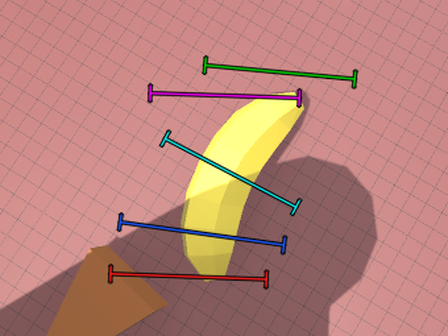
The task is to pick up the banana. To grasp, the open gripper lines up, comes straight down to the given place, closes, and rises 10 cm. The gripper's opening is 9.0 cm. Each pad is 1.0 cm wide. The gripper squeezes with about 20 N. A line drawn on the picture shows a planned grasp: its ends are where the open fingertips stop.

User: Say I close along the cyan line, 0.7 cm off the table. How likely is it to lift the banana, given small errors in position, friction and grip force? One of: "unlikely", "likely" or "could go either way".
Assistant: likely
